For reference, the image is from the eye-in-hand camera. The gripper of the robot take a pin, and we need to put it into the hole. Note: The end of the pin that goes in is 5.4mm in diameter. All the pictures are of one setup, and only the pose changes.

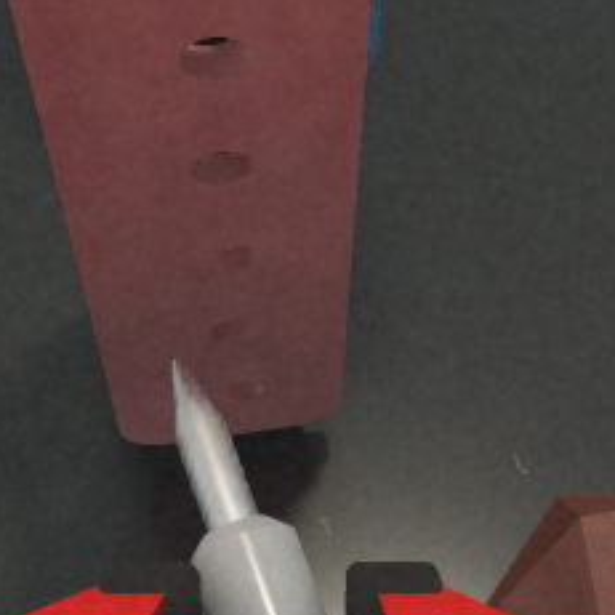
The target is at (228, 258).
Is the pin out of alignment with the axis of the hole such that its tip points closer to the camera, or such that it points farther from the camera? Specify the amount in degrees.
2° closer
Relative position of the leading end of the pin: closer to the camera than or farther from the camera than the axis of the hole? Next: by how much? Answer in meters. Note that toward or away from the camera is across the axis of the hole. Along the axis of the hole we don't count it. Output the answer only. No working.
0.0070 m farther
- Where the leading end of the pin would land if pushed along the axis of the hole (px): (165, 298)
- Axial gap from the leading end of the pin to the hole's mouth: 0.0070 m

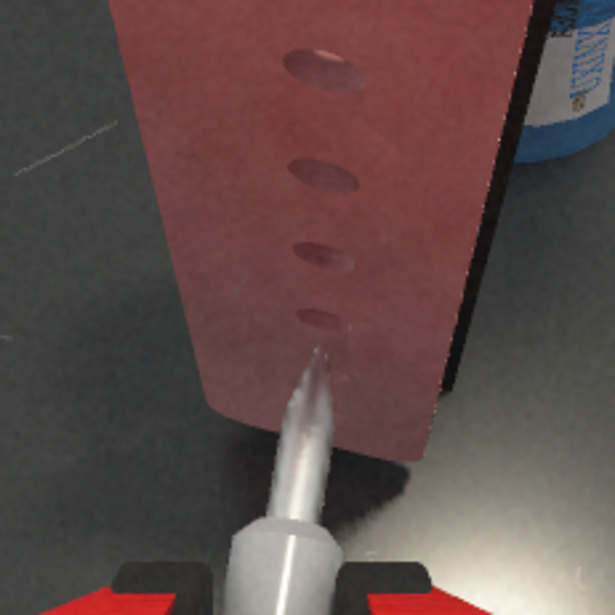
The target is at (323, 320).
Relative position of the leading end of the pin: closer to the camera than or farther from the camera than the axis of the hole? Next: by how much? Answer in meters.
0.0068 m farther
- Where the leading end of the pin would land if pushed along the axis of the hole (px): (322, 341)
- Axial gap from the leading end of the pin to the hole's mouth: 0.0002 m

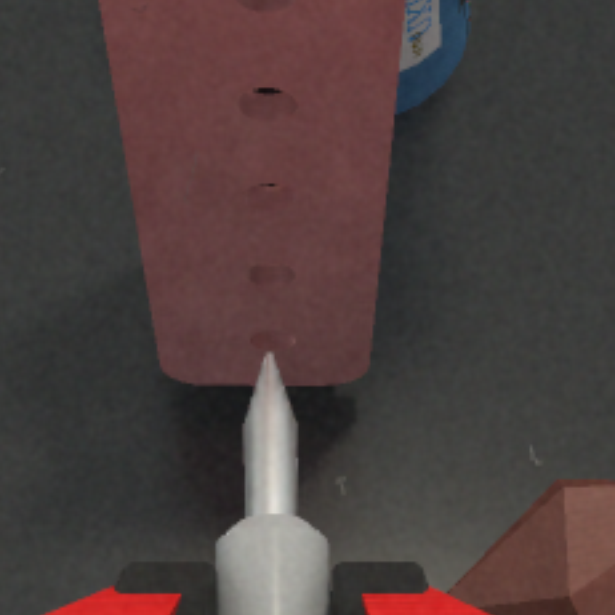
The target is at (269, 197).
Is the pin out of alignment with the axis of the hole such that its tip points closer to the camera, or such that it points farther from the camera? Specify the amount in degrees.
1° farther
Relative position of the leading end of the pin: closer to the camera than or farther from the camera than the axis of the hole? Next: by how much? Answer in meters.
0.0002 m farther
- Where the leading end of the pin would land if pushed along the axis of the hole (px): (269, 198)
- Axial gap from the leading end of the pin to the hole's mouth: 0.0186 m

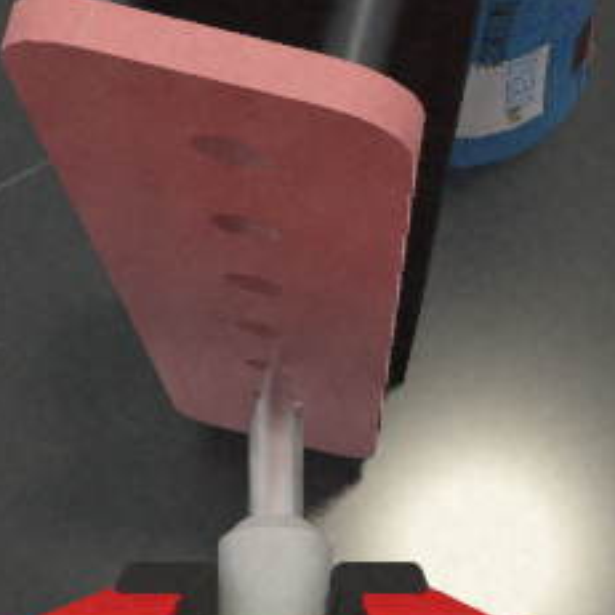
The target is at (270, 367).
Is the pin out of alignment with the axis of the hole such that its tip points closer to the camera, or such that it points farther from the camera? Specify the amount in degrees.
14° farther
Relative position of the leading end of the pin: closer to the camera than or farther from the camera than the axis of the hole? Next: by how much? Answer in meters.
0.0105 m closer
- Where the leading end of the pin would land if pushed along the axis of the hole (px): (277, 348)
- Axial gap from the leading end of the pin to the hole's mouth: 0.0003 m

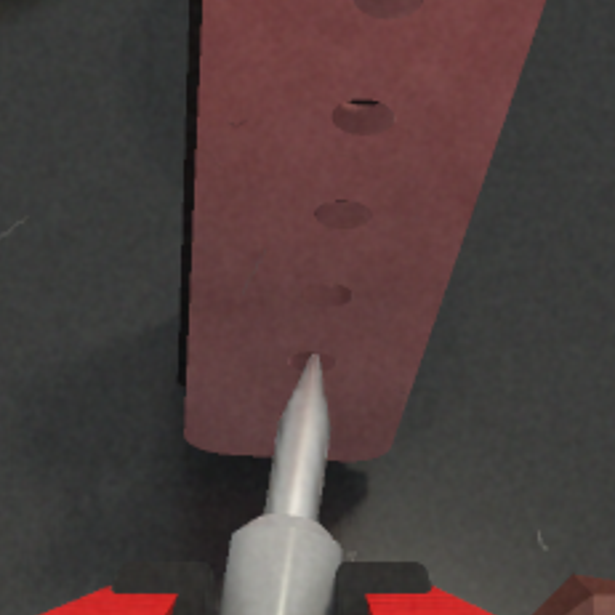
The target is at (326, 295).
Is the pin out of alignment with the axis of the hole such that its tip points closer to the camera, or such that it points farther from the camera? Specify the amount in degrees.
1° farther
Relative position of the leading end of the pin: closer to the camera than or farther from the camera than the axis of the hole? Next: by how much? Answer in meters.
0.0052 m closer
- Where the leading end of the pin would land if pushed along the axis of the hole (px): (317, 272)
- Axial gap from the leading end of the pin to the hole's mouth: 0.0097 m

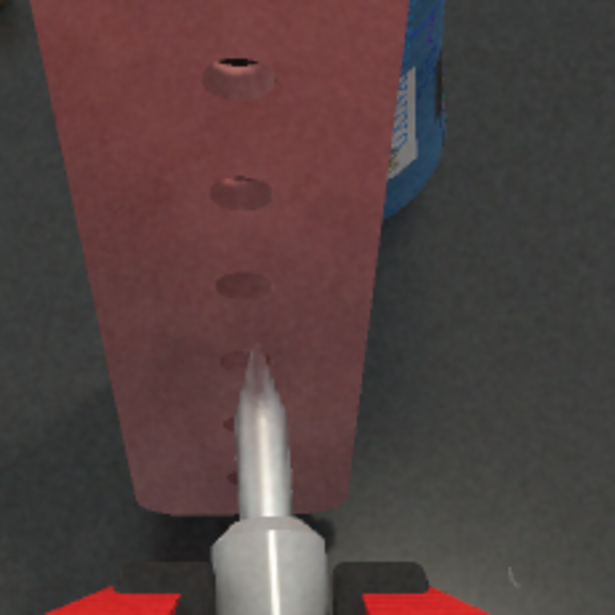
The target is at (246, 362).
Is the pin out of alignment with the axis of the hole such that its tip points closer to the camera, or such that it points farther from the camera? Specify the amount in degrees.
4° closer
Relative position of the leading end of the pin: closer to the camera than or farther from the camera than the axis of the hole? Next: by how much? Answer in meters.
0.0081 m closer
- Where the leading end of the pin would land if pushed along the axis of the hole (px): (256, 328)
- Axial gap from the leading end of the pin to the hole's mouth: 0.0018 m

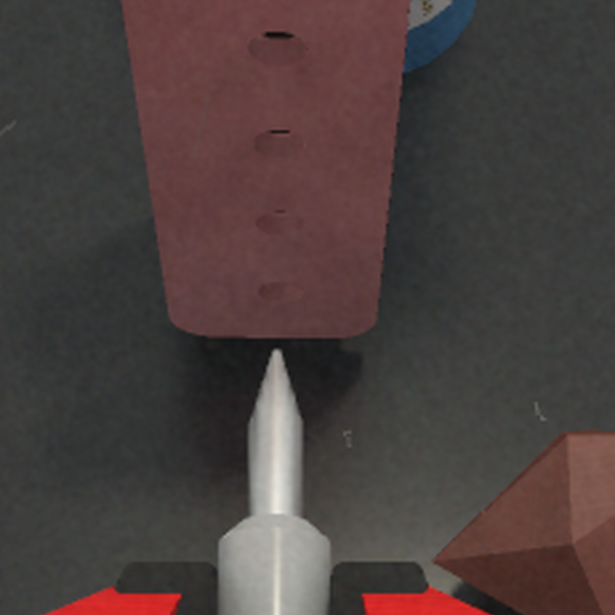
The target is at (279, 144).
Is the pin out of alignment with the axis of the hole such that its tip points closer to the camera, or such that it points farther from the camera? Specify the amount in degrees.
0°
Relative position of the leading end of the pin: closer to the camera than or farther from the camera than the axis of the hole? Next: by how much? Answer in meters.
0.0000 m
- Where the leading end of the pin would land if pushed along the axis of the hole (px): (279, 144)
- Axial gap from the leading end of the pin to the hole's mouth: 0.0248 m

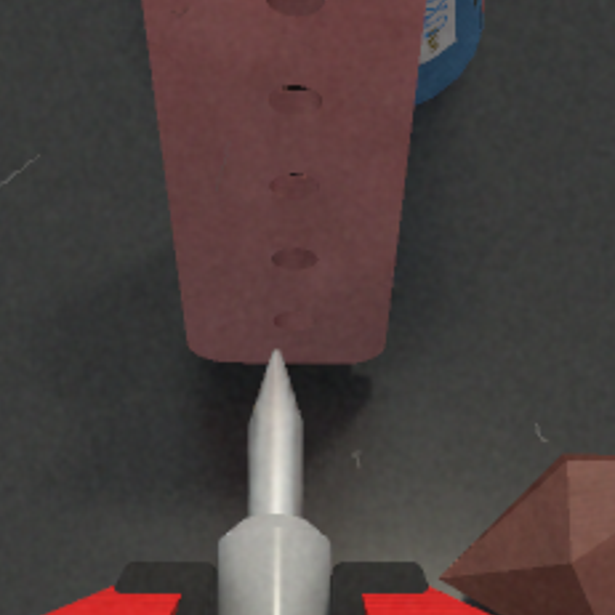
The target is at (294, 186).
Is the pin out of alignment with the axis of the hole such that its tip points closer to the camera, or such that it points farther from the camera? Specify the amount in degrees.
0°
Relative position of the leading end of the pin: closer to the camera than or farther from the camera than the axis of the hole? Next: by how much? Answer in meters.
0.0110 m closer
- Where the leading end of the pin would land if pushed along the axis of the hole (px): (279, 133)
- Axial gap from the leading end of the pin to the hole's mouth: 0.0262 m
